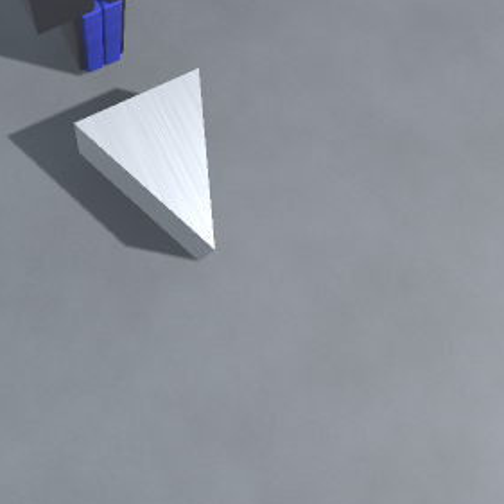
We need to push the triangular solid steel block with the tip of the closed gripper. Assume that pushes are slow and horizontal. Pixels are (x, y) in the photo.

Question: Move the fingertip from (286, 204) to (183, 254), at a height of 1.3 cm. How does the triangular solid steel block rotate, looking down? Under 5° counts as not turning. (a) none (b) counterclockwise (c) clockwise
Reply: c
